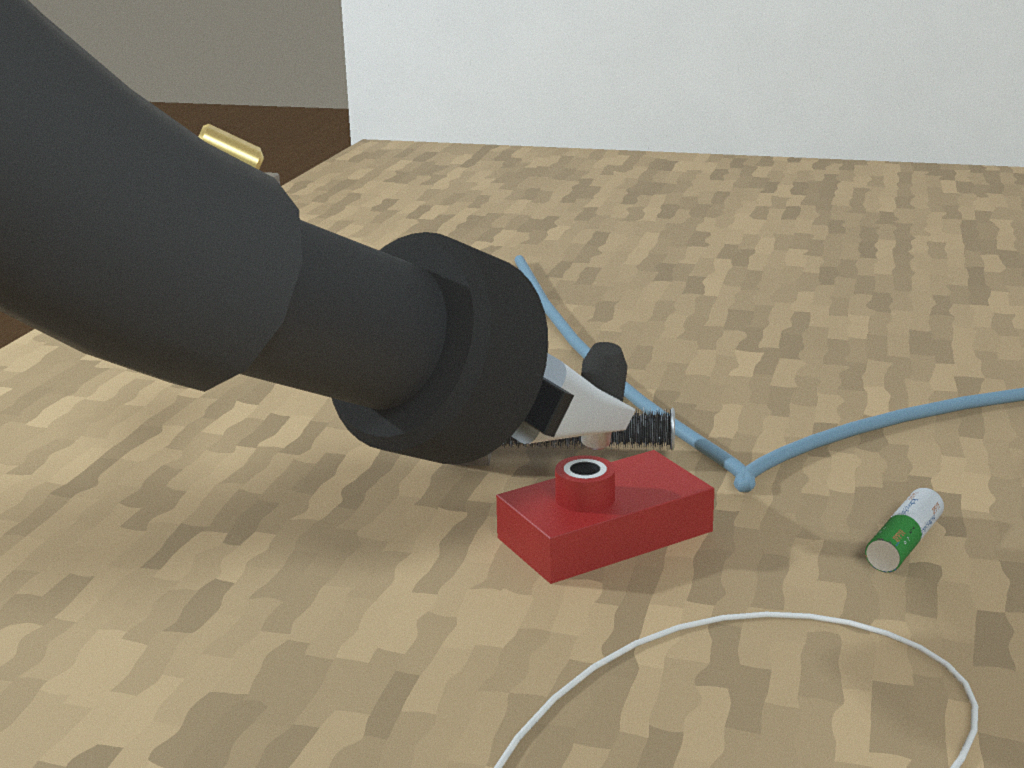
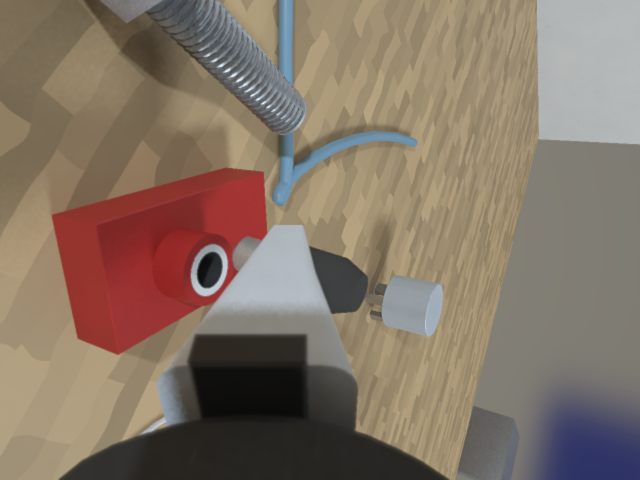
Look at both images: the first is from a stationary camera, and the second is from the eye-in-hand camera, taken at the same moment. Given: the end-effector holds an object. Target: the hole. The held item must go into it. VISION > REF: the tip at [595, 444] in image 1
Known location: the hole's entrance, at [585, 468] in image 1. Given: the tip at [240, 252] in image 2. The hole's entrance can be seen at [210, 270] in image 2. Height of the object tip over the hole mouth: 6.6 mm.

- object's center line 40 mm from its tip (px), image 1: [606, 355]
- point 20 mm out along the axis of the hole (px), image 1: [585, 422]
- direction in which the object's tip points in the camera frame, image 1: [-0.07, 0.88, 0.48]
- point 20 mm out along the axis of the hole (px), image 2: [259, 282]
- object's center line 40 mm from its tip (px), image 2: [351, 290]
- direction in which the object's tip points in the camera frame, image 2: [-0.87, -0.27, 0.41]
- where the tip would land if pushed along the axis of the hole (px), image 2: [224, 249]
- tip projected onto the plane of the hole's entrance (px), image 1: [595, 459]
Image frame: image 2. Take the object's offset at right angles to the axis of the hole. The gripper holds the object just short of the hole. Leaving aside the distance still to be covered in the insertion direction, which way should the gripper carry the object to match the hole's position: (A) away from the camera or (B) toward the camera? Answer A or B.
B
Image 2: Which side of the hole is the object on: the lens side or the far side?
the far side
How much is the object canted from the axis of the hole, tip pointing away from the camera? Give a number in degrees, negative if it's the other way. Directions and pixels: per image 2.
-5.4
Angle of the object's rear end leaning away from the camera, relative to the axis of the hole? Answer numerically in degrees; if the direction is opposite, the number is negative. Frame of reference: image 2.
+5.4
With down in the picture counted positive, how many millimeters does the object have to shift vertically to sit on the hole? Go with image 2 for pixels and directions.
7.7 mm
